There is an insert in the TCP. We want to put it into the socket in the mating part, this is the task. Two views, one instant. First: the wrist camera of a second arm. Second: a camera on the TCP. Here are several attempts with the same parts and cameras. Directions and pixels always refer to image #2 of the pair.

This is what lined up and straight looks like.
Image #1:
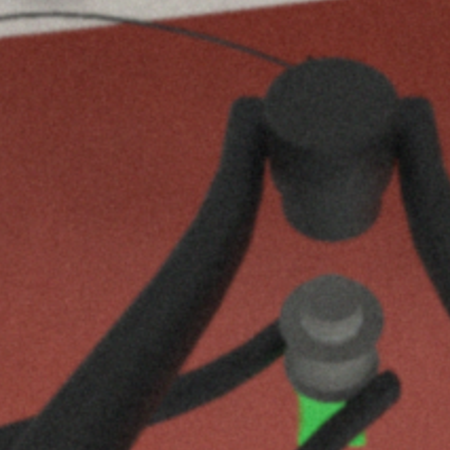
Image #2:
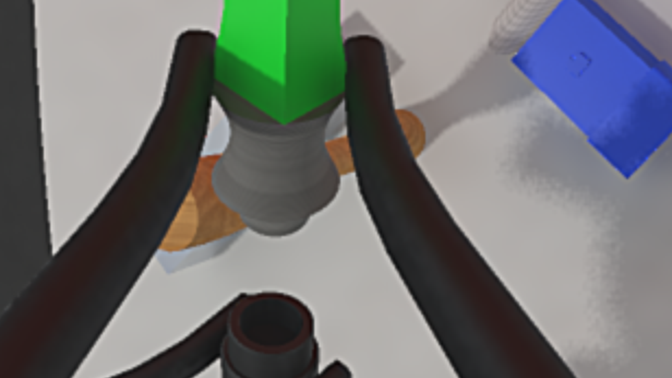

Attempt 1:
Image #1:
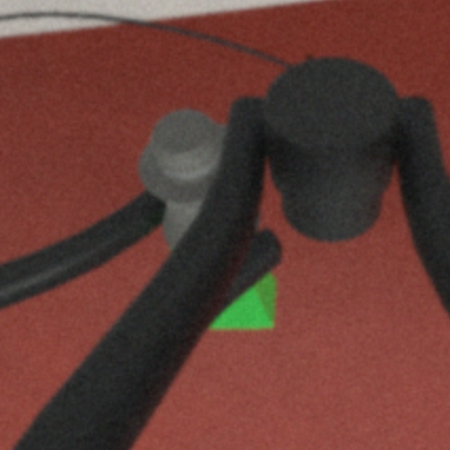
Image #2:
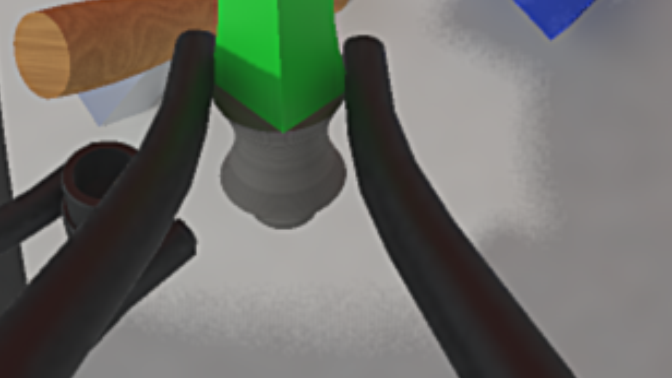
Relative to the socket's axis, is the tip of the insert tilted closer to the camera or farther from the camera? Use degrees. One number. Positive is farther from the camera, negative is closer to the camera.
-5
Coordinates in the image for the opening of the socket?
(105, 173)
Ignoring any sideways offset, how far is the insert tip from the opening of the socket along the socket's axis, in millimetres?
3 mm

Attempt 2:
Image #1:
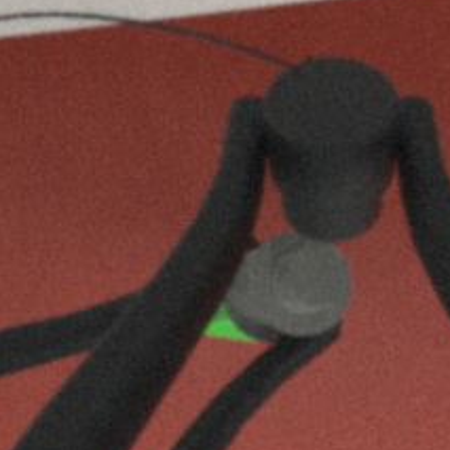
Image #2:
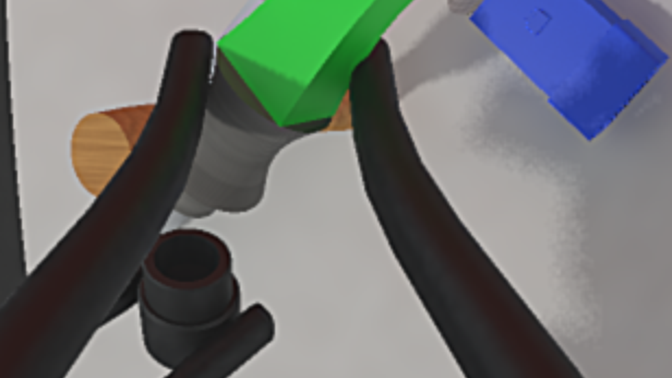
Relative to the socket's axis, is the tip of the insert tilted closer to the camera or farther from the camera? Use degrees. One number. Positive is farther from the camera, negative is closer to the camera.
5
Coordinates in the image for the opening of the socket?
(186, 257)
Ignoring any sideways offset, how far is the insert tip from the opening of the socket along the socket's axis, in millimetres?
20 mm

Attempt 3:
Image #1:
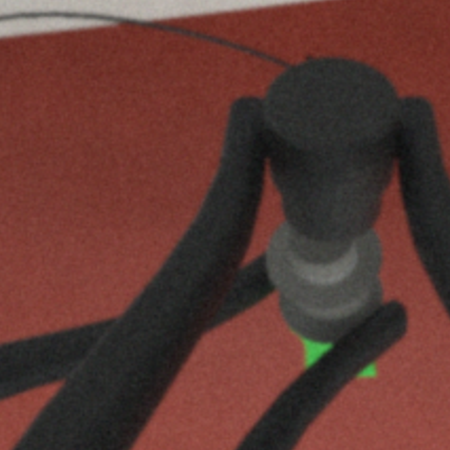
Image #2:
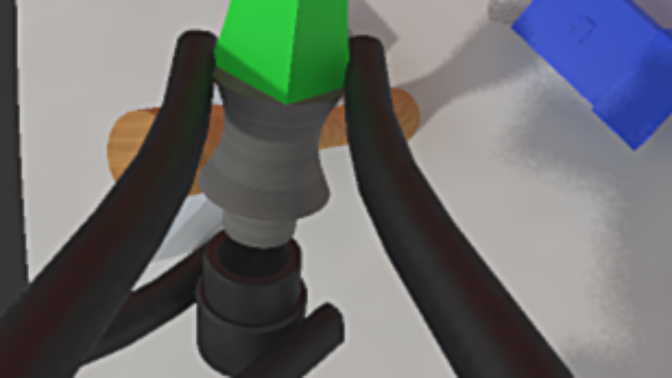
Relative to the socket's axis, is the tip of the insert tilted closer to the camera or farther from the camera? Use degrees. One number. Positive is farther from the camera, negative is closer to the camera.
-9
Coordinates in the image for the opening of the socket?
(253, 252)
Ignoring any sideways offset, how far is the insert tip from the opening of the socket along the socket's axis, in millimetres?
8 mm

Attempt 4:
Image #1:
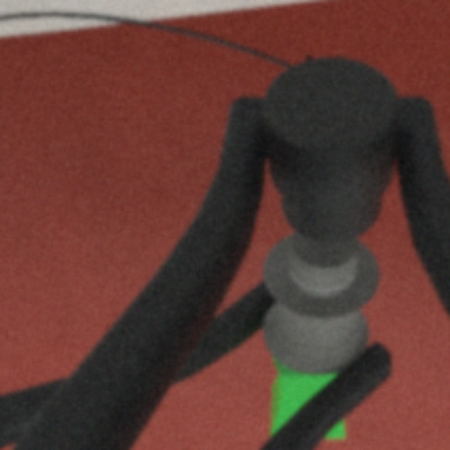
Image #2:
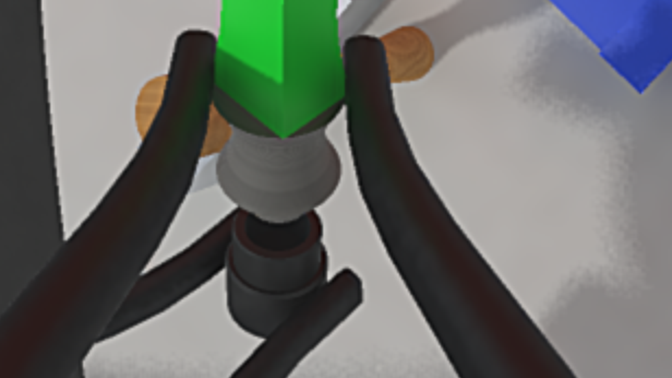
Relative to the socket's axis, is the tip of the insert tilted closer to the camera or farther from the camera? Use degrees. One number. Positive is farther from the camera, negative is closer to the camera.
6
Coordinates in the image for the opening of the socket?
(277, 226)
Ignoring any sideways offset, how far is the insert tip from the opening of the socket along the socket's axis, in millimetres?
10 mm
